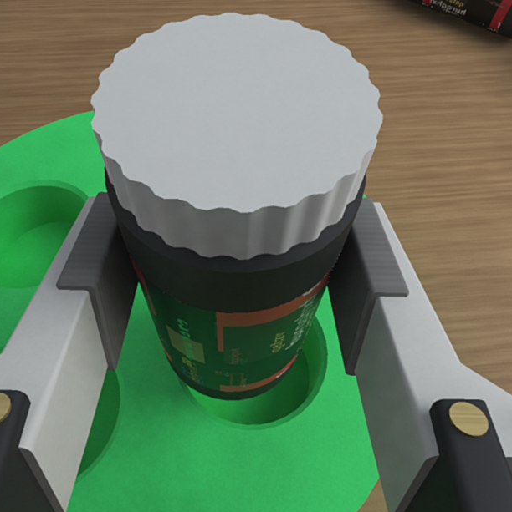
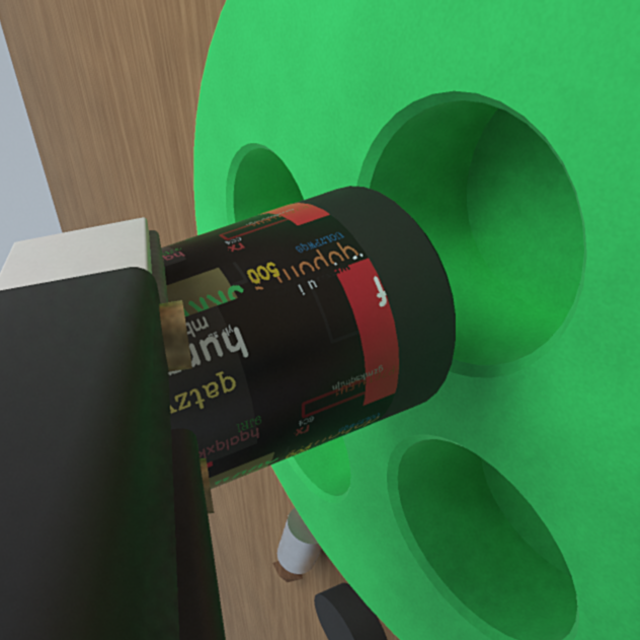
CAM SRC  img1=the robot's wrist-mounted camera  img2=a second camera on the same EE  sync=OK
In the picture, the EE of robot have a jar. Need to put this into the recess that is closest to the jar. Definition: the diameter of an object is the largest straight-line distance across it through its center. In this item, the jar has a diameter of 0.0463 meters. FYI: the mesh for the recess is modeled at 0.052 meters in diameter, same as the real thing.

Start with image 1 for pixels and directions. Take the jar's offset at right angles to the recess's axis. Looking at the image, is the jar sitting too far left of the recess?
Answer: Yes
